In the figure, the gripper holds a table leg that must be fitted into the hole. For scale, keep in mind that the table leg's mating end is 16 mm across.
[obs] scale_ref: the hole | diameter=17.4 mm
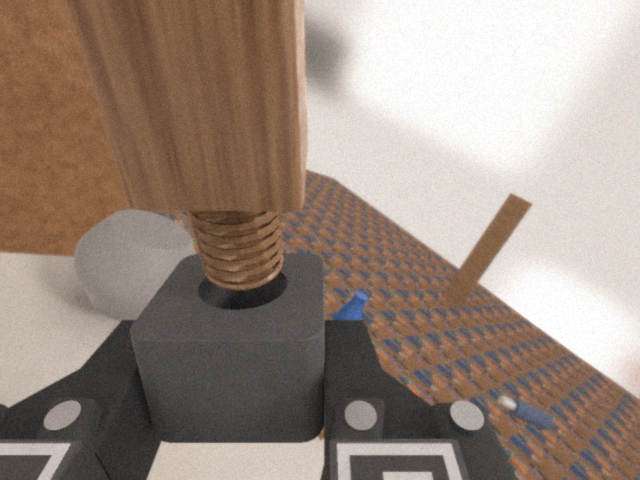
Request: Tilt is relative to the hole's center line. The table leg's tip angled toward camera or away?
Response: away
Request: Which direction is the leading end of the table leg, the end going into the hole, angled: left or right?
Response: right
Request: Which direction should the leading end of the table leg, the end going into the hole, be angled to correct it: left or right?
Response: left
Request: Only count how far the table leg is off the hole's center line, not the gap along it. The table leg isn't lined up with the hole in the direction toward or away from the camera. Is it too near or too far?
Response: Too far
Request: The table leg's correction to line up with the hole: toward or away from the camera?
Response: Toward
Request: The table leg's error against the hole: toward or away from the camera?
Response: Away
